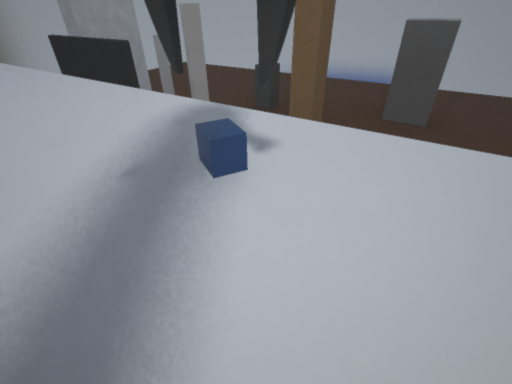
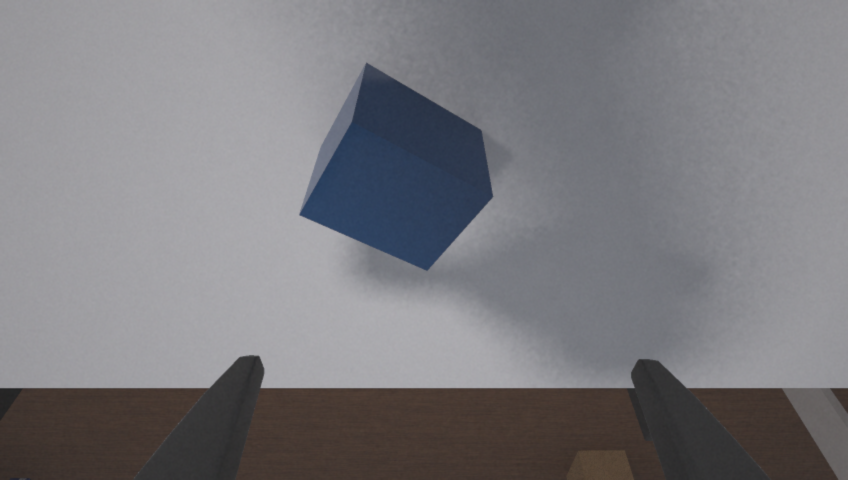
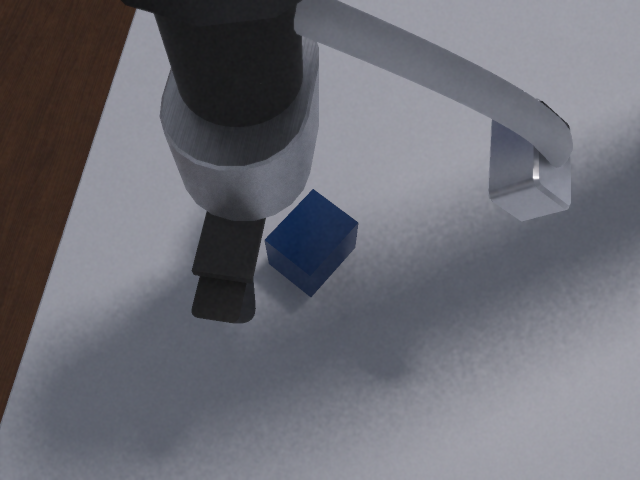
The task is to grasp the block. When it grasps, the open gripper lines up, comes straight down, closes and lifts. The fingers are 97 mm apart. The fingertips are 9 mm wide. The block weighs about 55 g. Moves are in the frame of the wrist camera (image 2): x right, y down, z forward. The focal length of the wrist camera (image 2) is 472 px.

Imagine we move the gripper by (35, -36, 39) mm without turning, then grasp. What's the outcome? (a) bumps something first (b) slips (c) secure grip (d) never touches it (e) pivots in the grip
a
